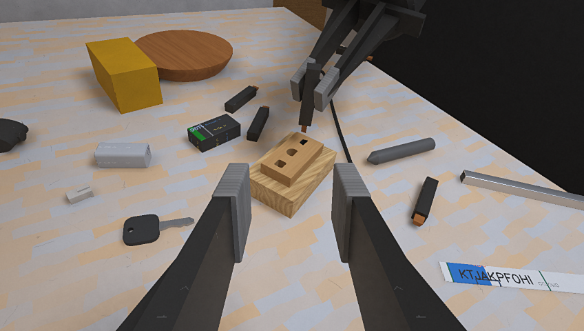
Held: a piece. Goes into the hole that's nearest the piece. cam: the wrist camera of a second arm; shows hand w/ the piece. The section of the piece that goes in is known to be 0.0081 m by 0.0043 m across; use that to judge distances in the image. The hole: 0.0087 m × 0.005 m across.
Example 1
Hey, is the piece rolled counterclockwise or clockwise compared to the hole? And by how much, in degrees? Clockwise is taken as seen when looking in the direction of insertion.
Hard to tell from this view: somewhere between 5° clockwise and 37° counterclockwise. A closer look or another angle would help.
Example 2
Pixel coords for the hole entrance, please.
(303, 141)
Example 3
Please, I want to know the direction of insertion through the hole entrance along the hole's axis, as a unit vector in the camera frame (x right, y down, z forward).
[-0.11, 0.74, 0.67]
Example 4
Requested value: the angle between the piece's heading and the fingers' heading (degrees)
65°
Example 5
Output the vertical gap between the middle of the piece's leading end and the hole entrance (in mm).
11 mm
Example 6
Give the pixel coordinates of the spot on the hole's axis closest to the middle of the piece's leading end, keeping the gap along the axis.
(305, 131)
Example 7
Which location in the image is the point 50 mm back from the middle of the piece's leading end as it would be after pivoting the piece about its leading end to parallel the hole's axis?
(312, 76)
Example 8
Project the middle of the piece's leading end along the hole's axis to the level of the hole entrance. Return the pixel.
(301, 140)
